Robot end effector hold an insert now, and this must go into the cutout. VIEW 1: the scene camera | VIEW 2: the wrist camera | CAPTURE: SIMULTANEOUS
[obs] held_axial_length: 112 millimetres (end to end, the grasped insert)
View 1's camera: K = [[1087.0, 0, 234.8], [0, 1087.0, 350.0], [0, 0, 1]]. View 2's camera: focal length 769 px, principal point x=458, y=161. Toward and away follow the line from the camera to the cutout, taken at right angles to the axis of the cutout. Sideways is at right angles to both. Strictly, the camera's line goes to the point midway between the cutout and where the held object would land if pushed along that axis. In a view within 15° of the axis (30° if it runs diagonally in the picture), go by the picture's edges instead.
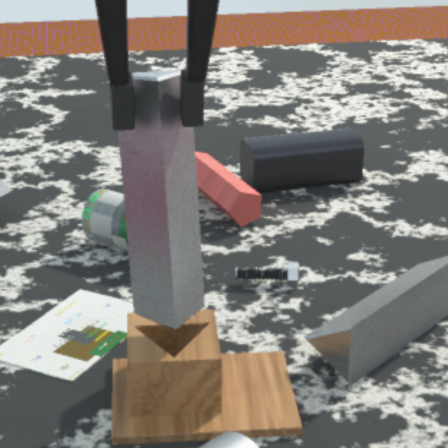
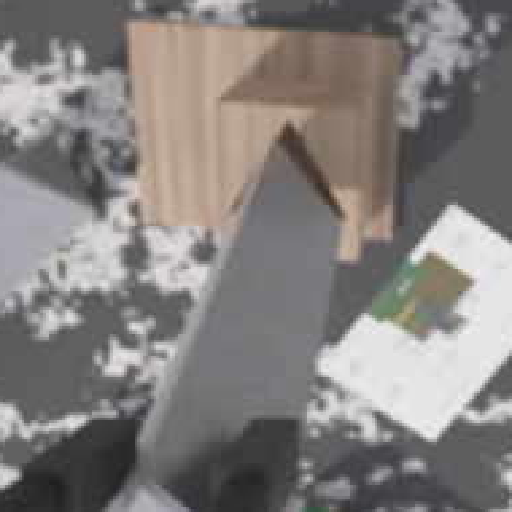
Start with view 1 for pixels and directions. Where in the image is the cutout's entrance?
x=172, y=334

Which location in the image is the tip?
x=171, y=318

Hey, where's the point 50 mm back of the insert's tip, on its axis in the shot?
x=164, y=213

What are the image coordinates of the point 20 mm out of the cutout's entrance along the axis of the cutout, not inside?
x=171, y=297

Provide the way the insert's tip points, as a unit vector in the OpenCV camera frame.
[0.05, 0.94, 0.35]

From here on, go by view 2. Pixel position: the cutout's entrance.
x=288, y=184

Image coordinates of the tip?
x=282, y=195

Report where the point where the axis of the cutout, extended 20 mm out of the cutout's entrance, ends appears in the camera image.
x=274, y=210

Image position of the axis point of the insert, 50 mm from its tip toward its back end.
x=245, y=308

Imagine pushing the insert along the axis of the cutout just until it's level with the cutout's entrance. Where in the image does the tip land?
x=288, y=184

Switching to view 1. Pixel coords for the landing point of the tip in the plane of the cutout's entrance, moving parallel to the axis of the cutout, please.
x=172, y=334

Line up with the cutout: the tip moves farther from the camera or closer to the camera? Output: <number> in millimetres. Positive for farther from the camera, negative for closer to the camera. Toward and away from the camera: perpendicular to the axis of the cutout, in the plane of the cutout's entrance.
0.0

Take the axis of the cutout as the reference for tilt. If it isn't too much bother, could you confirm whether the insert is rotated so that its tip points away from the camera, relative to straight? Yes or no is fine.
No

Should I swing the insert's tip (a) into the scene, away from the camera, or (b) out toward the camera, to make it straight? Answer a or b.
a

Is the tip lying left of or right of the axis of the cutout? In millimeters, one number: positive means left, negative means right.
0.0

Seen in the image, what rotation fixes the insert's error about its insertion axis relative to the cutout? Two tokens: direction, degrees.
clockwise 4

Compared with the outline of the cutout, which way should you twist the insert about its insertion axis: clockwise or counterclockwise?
Twist it clockwise.
